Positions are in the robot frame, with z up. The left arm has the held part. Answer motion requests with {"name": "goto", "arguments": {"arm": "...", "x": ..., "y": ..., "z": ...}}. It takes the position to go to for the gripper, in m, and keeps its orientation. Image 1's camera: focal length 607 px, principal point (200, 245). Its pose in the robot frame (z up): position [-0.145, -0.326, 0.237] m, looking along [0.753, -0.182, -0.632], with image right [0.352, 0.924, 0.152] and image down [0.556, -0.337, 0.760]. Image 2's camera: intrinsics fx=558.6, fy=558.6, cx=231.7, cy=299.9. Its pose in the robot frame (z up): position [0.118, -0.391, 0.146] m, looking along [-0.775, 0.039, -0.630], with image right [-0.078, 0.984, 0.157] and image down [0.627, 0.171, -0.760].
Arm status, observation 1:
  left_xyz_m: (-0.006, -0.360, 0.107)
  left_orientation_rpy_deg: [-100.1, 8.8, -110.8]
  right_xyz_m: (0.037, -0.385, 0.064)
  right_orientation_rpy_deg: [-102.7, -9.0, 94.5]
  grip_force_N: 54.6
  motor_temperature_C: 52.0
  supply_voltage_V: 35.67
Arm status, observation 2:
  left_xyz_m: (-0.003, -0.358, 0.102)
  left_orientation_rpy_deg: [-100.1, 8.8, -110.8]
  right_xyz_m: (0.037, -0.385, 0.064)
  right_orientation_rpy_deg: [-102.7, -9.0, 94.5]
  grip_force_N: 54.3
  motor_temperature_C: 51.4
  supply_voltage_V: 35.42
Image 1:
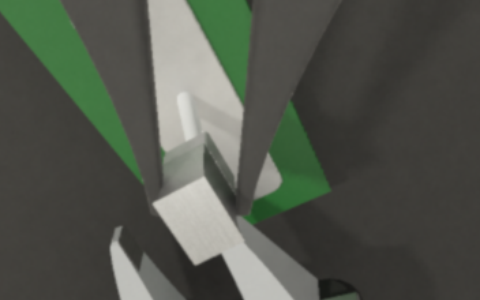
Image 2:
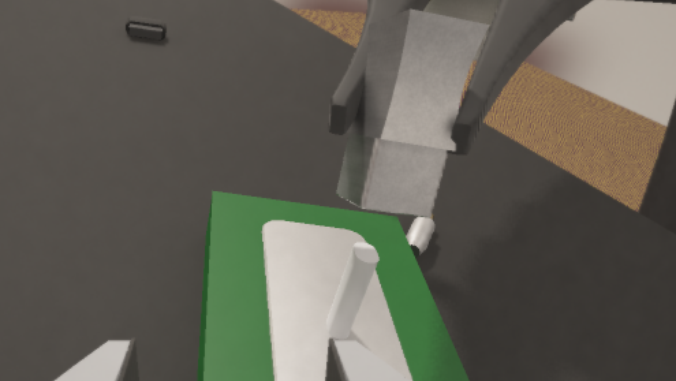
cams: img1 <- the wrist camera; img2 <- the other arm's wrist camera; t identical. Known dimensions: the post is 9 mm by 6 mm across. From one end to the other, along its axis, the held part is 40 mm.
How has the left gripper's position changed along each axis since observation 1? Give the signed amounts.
(0.003, 0.002, -0.005)
